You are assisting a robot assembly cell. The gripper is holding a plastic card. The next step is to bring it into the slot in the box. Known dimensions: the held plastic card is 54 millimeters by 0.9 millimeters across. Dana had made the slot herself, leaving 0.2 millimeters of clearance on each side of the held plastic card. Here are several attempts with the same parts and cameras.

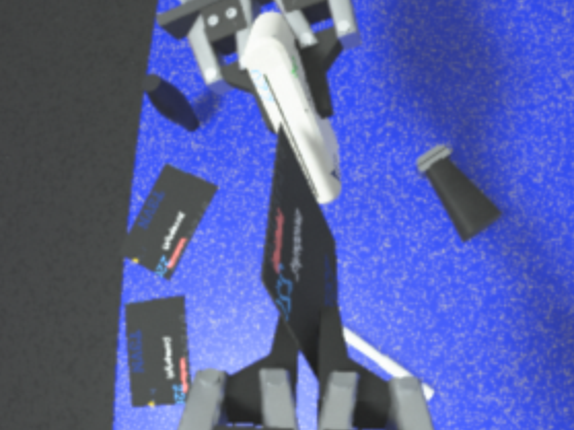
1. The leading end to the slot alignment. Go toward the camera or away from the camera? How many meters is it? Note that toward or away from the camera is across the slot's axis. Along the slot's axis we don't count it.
Toward, 0.0140 m
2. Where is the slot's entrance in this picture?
[293, 139]
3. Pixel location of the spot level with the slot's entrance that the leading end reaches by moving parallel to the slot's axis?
[309, 173]
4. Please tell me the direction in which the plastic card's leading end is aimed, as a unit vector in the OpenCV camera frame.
[0.06, -0.69, 0.72]

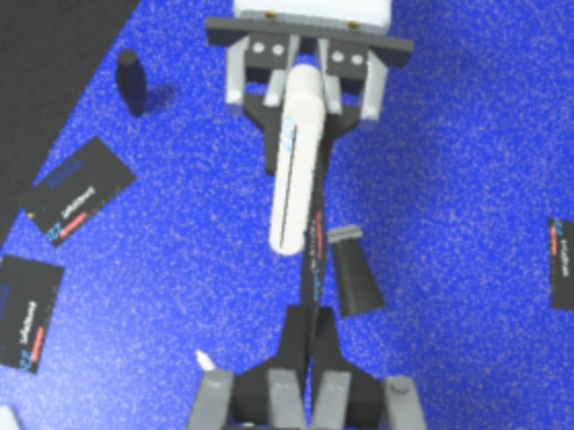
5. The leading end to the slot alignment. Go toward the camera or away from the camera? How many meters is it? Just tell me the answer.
Toward, 0.0025 m
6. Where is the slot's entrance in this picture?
[288, 190]
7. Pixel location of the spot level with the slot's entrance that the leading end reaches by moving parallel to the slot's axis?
[309, 196]
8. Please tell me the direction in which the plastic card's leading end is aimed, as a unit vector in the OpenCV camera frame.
[0.05, -0.58, 0.81]

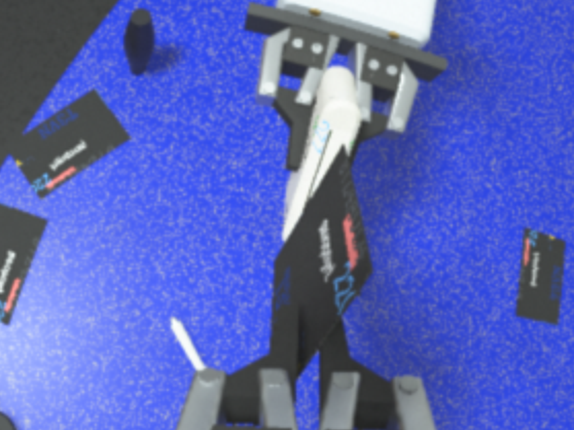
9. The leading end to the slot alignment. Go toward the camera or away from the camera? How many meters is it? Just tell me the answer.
Away, 0.0023 m
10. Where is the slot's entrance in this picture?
[310, 190]
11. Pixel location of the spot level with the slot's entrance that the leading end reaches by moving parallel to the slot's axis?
[308, 184]
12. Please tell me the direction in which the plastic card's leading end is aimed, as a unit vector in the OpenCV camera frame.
[0.03, -0.61, 0.79]

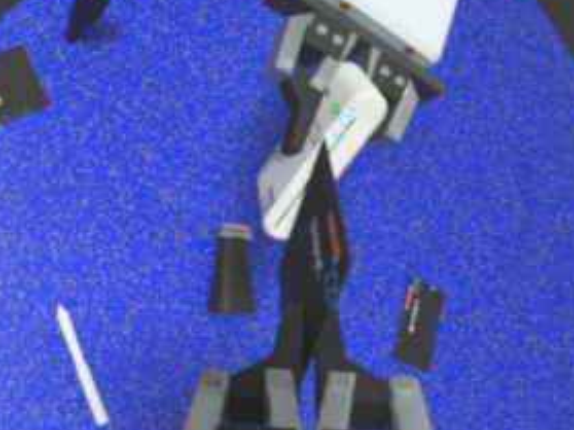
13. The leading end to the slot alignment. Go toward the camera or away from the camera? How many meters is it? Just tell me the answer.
Toward, 0.0062 m
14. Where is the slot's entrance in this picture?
[312, 175]
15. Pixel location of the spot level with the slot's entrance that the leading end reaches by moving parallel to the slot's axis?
[298, 194]
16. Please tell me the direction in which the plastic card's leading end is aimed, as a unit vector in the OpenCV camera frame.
[0.00, -0.61, 0.79]

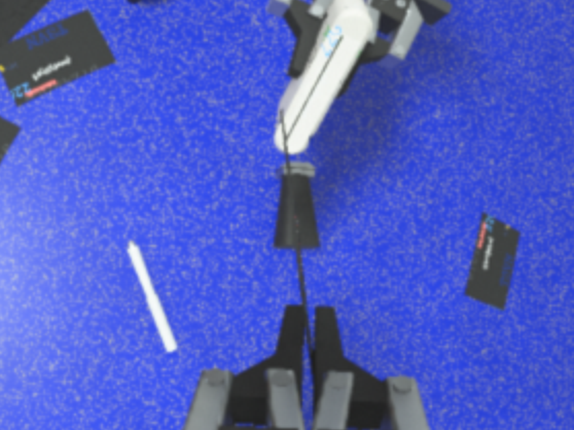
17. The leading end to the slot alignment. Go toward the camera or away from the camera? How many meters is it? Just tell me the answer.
Toward, 0.0166 m
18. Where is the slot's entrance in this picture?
[311, 92]
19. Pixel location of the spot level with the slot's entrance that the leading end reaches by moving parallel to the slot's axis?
[293, 128]
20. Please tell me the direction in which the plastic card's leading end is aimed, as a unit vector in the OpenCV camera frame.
[-0.04, -0.73, 0.69]
